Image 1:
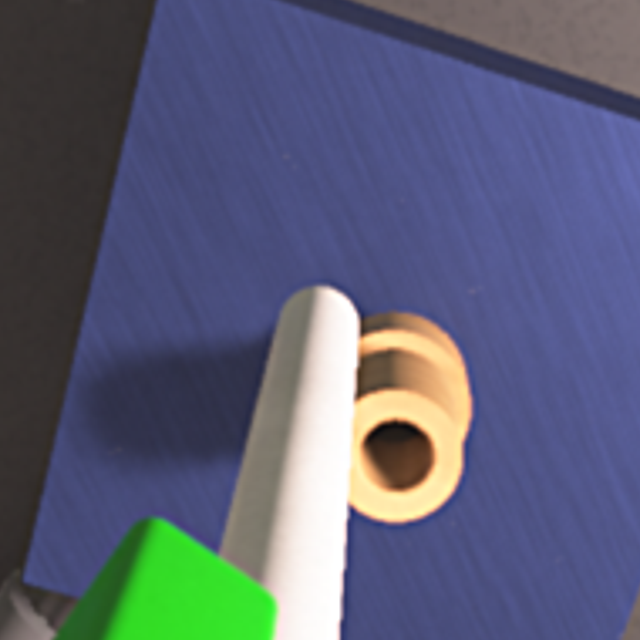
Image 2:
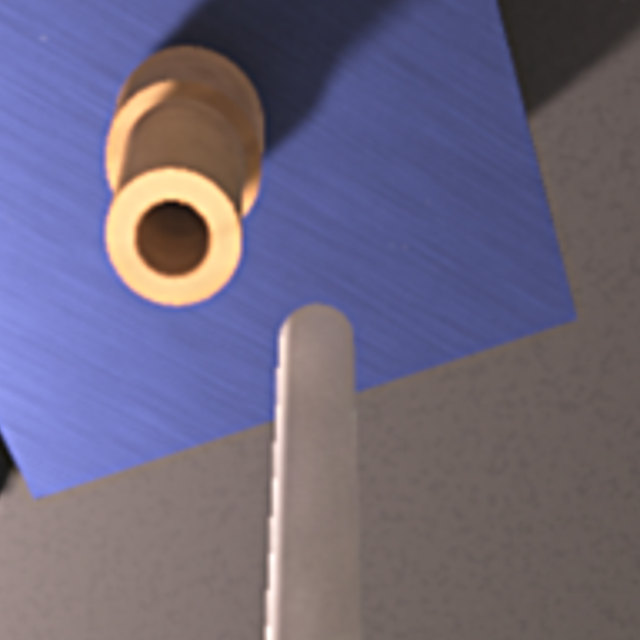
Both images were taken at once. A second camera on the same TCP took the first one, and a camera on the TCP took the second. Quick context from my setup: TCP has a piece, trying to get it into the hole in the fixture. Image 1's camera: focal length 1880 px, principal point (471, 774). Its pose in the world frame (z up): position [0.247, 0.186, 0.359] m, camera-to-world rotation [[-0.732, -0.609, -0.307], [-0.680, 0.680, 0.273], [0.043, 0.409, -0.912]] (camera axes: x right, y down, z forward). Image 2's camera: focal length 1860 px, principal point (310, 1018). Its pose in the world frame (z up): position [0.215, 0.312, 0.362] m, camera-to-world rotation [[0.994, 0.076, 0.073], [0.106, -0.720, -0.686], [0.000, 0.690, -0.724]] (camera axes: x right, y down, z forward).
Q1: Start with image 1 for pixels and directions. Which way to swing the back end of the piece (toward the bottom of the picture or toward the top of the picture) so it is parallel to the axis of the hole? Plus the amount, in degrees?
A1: 1° up
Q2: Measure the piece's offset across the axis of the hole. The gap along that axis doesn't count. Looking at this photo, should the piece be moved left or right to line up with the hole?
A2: It should be moved right.
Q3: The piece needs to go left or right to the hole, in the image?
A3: Right
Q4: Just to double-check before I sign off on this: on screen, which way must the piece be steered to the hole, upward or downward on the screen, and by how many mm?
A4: Downward, 16.9 mm
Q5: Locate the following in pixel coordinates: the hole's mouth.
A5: (395, 456)
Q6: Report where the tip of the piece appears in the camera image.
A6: (318, 326)
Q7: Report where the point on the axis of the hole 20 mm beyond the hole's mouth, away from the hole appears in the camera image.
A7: (396, 503)
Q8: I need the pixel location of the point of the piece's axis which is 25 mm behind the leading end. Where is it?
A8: (309, 378)
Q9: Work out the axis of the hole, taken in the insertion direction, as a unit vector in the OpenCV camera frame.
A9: [-0.04, -0.41, 0.91]
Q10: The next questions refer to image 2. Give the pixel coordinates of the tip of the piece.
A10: (317, 340)
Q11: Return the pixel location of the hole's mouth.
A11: (173, 238)
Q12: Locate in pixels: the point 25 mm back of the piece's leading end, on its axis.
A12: (316, 436)
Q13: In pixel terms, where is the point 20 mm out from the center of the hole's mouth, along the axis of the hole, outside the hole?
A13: (164, 308)
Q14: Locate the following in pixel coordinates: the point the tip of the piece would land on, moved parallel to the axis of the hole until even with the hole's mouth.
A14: (317, 310)
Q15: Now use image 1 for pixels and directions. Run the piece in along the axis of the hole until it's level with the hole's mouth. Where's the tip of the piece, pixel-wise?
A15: (320, 312)
